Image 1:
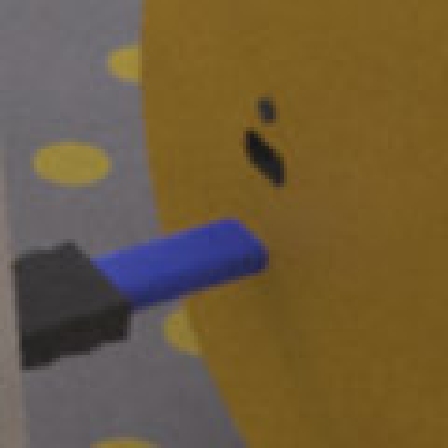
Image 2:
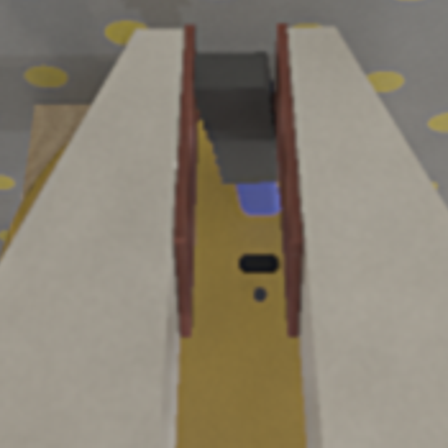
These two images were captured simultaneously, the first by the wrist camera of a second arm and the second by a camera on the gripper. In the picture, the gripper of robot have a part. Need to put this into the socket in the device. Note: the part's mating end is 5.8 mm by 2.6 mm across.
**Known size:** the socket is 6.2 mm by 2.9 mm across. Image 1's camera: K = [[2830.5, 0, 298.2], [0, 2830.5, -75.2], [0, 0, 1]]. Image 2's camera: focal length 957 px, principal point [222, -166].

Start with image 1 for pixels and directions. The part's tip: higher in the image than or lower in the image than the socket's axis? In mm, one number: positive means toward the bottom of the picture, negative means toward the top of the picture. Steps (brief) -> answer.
Tip at [247, 244], socket at [264, 158]
Gap along the axis ≈ 0.6 mm
Pushed straight in, it lands at [253, 242]
Its miss has a component of 79.0 px toward the bottom of the picture
Scale that way ≈ 13.1 px/mm
Offset = 79.0 / 13.1 = 6.0 mm
So: 6.0
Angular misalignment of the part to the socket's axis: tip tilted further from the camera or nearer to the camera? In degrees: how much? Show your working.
Tip at [247, 244]
10 mm back along its center line: [139, 277]
If it were straight, that would be at [133, 275]
The difference has a component of 5.5 px nearer to the camera
At about 5.47 px/mm, that's 5.5 / 5.47 = 1.0 mm
Its rear end leans asin(1.0 / 10) = 6° that way, so its tip points further from the camera
So: further, 6 degrees
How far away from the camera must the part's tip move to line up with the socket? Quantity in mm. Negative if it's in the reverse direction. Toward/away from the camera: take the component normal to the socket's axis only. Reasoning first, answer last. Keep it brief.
Image 1: tip at [247, 244], socket at [264, 158]
Image 2: tip at [261, 206], socket at [259, 263]
Let g be the gap along the axis, d the offset away from image 1's camera, and s the offset downward in image 1
s ≈ 6.0 mm
In image 1 it looks 2.9 mm out along the axis: 0.89 g + 0.46 d - 0.01 s = 2.9
In image 2 it looks 0.0 mm across the axis (right is positive): 0.75 d - 0.66 s = 0.0
Solving: g = 0.6 mm, d = 5.3 mm
So: -5.3
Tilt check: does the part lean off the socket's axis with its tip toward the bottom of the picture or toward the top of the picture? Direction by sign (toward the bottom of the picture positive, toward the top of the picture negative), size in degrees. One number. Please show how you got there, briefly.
Tip at [247, 244]
10 mm back along its center line: [139, 277]
If it were straight, that would be at [133, 275]
The difference has a component of 3.6 px toward the bottom of the picture
At about 13.33 px/mm, that's 3.6 / 13.33 = 0.3 mm
Its rear end leans asin(0.3 / 10) = 2° that way, so its tip points toward the top of the picture
So: -2
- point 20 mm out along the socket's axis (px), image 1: [27, 218]
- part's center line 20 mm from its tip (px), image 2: [248, 152]
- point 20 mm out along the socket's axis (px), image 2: [260, 207]
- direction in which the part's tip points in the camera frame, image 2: [0.11, 0.65, 0.75]
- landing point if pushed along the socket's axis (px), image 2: [260, 207]
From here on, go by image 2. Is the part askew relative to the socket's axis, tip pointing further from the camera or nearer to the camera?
further
